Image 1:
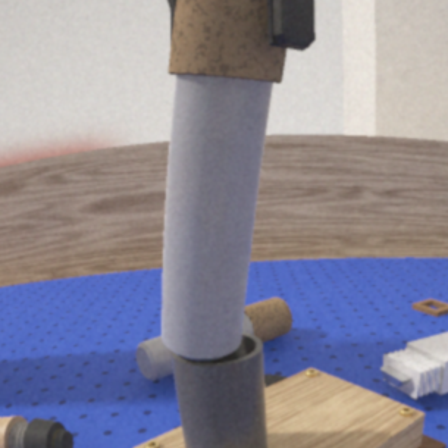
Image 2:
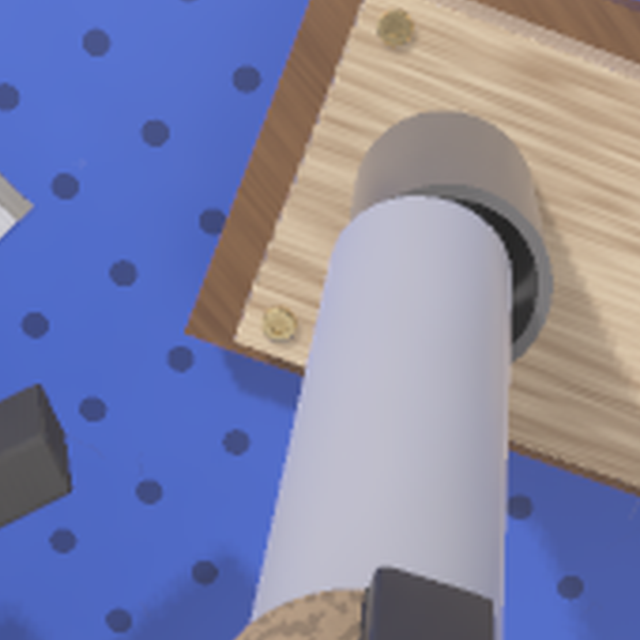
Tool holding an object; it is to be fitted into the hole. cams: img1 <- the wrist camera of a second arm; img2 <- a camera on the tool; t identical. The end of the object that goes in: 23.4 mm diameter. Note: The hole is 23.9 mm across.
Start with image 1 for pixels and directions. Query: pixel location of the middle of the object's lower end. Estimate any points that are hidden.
(201, 342)
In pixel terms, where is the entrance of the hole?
(216, 347)
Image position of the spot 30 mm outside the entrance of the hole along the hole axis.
(209, 247)
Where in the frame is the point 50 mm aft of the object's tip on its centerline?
(213, 173)
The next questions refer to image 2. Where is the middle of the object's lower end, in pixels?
(421, 268)
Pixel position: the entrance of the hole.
(447, 285)
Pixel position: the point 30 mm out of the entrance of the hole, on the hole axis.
(450, 376)
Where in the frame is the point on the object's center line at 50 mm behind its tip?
(390, 524)
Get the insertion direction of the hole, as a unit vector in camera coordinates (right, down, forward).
[-0.01, -0.20, 0.98]
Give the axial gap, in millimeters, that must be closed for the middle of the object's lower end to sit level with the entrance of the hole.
2.2 mm
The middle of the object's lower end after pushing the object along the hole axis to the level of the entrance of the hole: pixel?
(421, 263)
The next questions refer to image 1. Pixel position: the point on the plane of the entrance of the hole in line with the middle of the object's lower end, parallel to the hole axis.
(201, 349)
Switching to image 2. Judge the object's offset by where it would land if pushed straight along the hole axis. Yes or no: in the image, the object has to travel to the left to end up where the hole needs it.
No
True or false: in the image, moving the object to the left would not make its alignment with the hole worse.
False
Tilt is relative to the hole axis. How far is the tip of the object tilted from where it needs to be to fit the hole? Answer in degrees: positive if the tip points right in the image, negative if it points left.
+3.7°
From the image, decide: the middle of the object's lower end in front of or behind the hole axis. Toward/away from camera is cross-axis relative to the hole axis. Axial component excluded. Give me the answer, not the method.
In front
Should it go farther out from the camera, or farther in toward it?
Farther out from the camera, 3.2 mm.
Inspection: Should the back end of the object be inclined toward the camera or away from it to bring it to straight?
The back end should be inclined 11.7° toward the camera.
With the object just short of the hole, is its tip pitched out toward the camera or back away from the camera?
Out toward the camera
